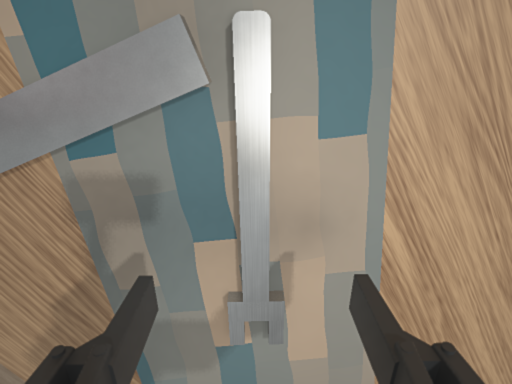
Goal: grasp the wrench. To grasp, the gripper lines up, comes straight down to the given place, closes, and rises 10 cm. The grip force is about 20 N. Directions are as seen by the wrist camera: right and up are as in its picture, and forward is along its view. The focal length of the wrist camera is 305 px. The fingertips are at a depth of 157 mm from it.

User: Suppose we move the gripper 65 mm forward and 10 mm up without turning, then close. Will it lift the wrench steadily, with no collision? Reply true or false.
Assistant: true
